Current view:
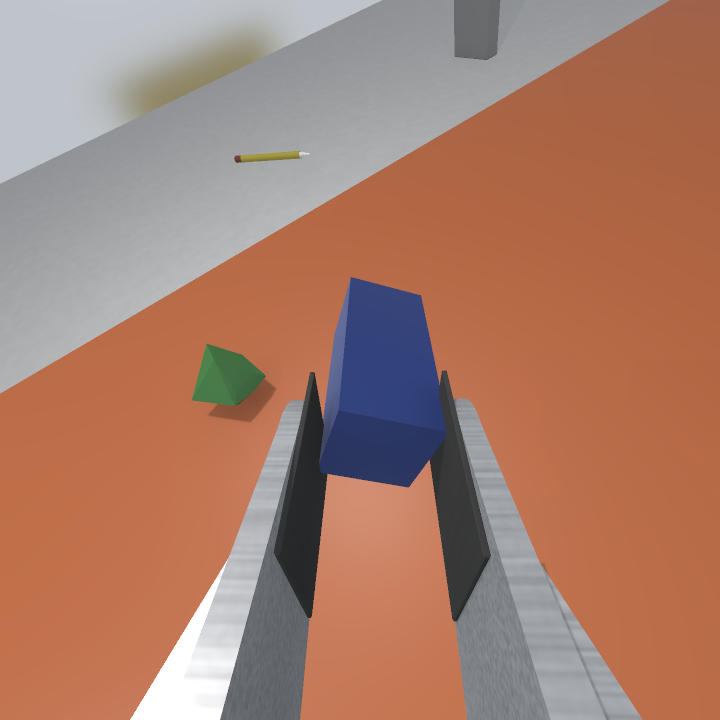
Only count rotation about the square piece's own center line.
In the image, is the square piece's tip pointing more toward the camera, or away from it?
away
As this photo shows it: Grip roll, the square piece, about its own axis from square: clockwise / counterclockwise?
clockwise
